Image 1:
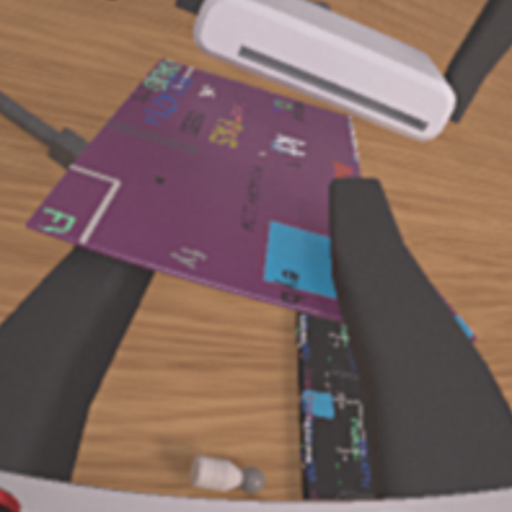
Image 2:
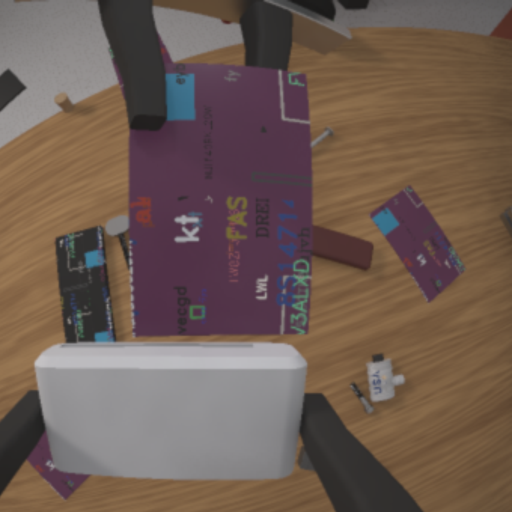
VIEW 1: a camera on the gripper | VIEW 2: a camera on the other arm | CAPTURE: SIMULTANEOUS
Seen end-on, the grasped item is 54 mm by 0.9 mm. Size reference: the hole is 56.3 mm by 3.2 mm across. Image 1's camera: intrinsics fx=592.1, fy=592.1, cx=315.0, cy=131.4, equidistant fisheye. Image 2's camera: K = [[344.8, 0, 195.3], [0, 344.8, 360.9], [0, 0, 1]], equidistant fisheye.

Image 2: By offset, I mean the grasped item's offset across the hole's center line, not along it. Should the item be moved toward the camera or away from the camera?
toward the camera
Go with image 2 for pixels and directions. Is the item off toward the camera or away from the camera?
away from the camera
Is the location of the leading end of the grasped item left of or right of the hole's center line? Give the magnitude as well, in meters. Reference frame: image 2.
right, 0.0203 m
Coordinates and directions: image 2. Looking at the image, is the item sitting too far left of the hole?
No
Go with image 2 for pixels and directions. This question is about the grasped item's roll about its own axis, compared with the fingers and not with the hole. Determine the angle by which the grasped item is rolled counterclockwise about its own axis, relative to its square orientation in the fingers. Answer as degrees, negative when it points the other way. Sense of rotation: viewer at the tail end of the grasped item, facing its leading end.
-19
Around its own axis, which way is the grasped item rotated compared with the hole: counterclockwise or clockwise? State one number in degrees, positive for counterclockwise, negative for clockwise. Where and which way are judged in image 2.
5
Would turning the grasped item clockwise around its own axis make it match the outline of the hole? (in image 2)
yes
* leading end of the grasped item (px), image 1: (256, 88)
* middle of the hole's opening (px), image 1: (335, 89)
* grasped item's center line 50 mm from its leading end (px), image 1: (234, 170)
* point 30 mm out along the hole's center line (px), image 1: (340, 131)
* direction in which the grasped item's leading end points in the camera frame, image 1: [-0.01, -0.38, 0.92]
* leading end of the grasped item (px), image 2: (223, 335)
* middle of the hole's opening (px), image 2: (153, 345)
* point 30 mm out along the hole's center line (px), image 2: (150, 237)
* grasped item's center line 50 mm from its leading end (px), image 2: (223, 167)
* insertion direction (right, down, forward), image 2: [0.01, 0.95, 0.30]
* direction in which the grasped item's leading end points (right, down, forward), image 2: [0.01, 0.95, 0.30]
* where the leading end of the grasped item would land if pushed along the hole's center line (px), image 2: (222, 338)
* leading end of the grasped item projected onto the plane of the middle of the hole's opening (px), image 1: (256, 87)
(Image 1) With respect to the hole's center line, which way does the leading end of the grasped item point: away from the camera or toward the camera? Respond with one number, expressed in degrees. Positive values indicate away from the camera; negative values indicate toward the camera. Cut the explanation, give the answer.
0
